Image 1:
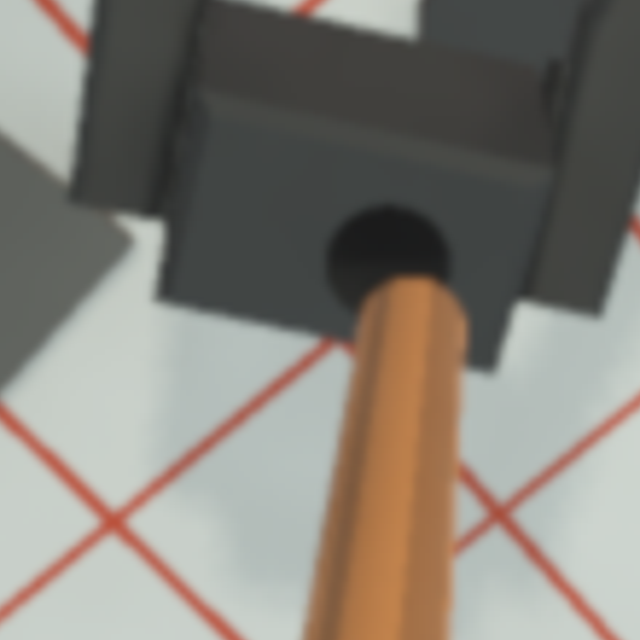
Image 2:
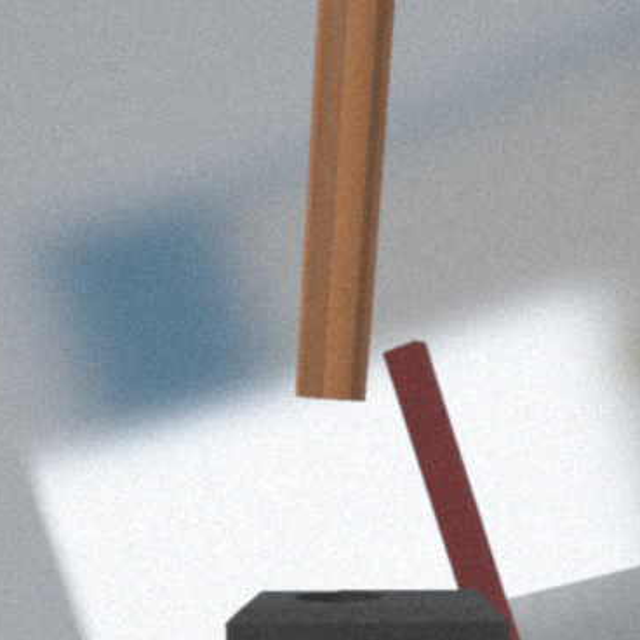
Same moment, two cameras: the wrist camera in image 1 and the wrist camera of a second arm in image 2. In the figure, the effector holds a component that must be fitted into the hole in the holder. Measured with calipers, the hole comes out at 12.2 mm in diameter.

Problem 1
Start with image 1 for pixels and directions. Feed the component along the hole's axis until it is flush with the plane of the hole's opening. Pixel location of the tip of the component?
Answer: [406, 216]

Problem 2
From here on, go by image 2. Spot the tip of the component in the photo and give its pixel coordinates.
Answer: [330, 398]

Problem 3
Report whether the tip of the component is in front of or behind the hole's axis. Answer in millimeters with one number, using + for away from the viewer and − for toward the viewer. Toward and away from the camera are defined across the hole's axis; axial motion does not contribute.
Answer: -5.1

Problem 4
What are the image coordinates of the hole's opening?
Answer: [339, 596]

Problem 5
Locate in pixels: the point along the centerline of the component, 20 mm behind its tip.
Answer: [341, 237]

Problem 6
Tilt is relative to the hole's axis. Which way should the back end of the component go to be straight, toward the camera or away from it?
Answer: Away from the camera, by 9°.

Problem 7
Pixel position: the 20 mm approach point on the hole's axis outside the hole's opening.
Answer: [337, 449]

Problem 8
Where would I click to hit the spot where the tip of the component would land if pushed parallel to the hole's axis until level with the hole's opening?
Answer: [332, 601]

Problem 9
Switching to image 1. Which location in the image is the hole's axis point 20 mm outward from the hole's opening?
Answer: [390, 350]

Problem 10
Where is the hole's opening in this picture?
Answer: [388, 264]

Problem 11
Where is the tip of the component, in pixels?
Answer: [411, 329]

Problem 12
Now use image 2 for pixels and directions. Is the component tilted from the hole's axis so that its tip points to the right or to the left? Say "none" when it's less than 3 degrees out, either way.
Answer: left

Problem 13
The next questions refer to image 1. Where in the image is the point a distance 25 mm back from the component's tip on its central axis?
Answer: [402, 410]

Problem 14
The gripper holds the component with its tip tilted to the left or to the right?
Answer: The tip is tilted to the right.

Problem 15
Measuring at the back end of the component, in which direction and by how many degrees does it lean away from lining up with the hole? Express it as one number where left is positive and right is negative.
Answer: +2°
